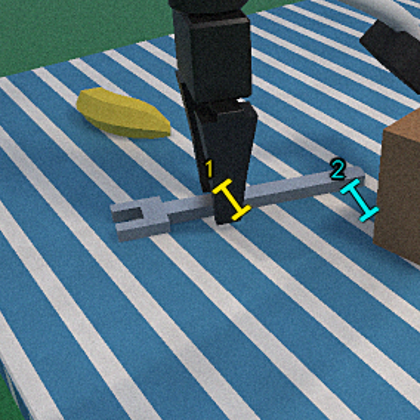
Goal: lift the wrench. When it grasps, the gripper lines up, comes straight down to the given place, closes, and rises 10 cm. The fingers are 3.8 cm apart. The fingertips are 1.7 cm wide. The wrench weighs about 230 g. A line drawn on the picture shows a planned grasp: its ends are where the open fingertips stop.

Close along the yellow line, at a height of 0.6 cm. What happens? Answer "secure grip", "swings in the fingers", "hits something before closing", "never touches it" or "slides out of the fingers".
secure grip
